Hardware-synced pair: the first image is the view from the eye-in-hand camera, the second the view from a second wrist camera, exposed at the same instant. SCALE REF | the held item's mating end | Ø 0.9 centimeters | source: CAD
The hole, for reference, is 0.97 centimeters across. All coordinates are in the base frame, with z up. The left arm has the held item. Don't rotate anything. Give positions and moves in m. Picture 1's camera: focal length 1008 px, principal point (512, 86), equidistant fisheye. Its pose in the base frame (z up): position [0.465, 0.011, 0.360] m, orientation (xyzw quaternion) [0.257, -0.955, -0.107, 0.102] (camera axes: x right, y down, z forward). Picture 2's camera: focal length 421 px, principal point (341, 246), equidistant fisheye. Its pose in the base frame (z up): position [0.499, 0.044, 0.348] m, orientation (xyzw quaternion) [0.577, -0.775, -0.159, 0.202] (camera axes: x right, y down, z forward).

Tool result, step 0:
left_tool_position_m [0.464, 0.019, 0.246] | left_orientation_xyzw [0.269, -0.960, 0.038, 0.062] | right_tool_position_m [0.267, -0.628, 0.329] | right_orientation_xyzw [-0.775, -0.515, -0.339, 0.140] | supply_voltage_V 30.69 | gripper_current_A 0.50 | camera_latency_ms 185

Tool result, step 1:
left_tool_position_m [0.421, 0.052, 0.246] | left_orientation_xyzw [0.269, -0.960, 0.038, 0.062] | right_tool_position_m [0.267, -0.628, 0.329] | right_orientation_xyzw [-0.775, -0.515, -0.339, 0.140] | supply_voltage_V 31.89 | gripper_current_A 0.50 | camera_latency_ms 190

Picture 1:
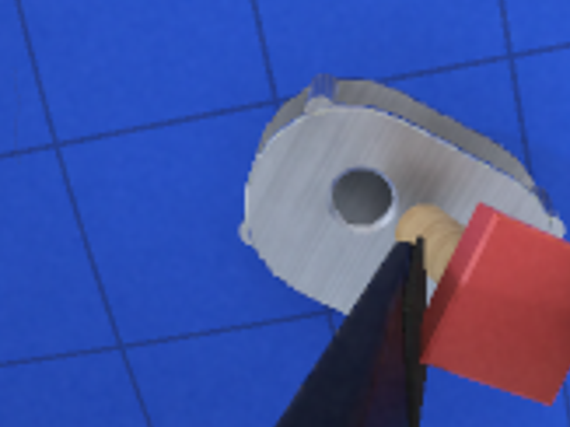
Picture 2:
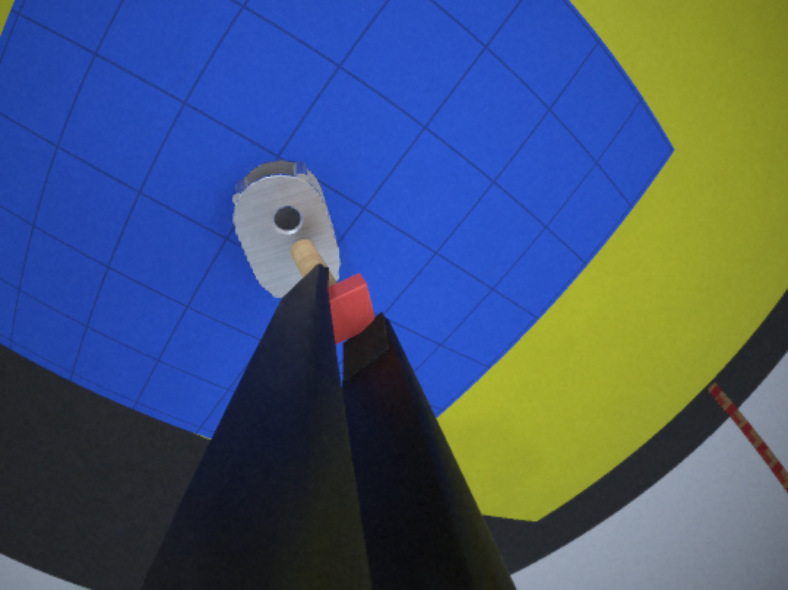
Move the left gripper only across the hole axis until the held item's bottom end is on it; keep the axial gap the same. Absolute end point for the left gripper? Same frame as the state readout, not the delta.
[0.430, 0.054, 0.246]
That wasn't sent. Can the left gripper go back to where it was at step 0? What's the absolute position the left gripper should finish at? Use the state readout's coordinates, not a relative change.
[0.464, 0.019, 0.246]
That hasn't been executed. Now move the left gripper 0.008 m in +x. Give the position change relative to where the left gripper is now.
[0.008, 0.000, 0.000]
